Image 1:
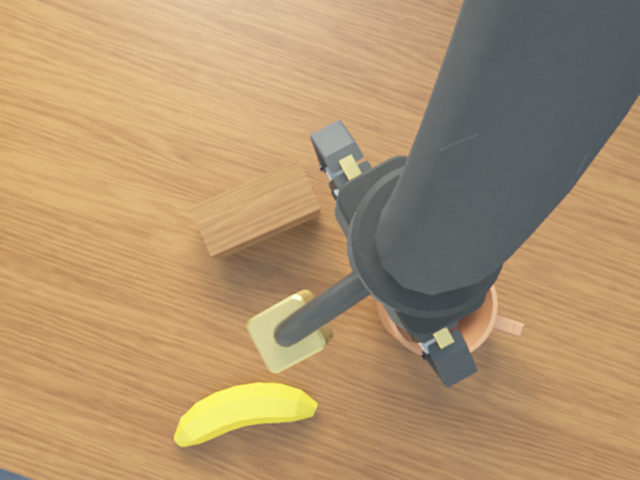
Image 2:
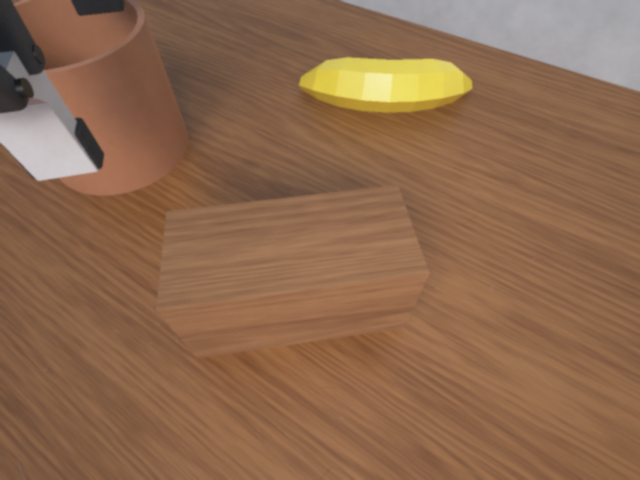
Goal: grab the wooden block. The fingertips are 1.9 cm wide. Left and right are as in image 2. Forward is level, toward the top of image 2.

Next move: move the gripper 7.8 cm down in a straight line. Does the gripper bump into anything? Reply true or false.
true
